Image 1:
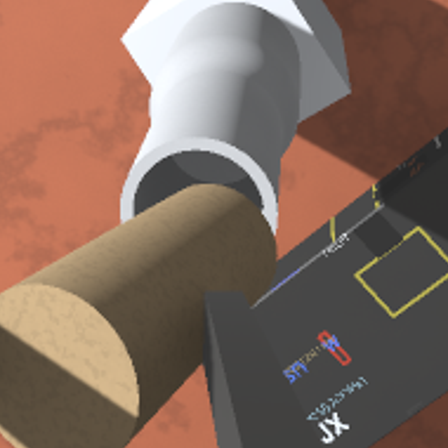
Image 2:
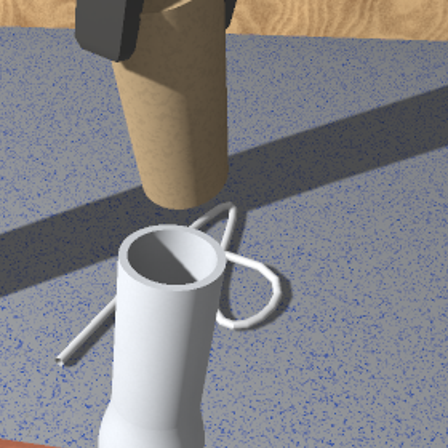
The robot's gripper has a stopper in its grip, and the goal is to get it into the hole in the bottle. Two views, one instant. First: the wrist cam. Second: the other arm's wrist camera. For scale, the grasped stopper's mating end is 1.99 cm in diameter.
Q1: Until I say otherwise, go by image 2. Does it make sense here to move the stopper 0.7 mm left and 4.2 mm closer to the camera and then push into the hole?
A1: Not yet. Tilt the stopper's back end 11° right and 16° farther from the camera, pivoting on its tip. Then make that move, and slide it straight in.
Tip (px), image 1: (215, 247)
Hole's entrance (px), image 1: (197, 213)
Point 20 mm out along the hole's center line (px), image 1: (185, 262)
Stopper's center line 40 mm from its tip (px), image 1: (73, 360)
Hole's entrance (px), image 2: (172, 256)
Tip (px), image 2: (184, 175)
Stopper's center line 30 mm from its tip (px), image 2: (167, 50)
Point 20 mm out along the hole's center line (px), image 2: (181, 175)
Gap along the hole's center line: 17.6 mm
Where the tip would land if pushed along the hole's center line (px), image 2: (176, 245)
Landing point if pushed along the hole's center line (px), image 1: (223, 204)
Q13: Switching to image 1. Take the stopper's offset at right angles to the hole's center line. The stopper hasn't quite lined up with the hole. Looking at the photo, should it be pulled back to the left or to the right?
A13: It should be pulled back to the left.
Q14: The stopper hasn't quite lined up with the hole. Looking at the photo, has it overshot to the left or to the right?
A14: It has overshot to the right.
